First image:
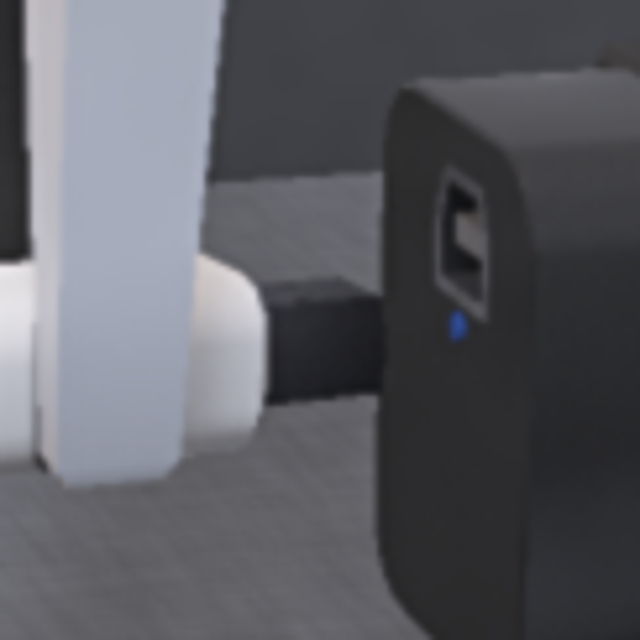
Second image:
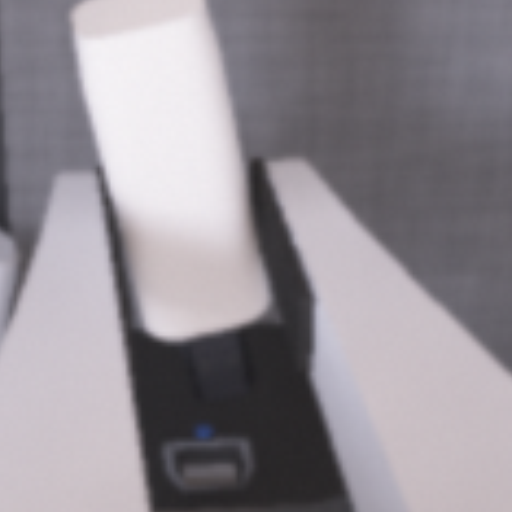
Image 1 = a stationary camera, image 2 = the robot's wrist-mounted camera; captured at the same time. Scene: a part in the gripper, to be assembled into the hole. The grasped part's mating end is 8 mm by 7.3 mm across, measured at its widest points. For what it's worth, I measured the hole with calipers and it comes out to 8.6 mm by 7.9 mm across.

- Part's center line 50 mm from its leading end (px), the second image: (137, 8)
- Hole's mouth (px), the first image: (462, 239)
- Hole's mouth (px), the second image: (209, 465)
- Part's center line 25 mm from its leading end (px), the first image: (58, 364)
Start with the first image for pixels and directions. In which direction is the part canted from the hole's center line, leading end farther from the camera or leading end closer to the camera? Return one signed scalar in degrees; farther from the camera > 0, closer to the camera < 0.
11
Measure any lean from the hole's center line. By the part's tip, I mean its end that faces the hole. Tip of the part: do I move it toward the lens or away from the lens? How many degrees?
Toward the lens, 11°
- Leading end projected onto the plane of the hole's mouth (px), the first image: (447, 325)
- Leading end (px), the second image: (223, 382)
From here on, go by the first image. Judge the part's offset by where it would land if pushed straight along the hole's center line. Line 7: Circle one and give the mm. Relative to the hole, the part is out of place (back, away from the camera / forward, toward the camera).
Back, away from the camera, 4.7 mm
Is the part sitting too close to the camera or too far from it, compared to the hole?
Too far
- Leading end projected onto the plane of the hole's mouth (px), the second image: (223, 429)
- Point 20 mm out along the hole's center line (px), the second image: (209, 324)
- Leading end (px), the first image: (359, 332)
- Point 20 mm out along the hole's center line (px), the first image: (203, 259)
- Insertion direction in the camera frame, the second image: [0.03, 0.85, 0.52]
